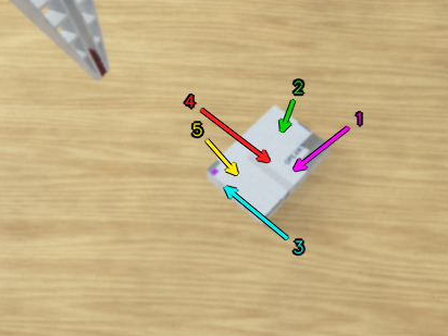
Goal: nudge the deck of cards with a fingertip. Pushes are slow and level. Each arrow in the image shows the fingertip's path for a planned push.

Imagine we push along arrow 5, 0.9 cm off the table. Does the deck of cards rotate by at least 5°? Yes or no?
Yes
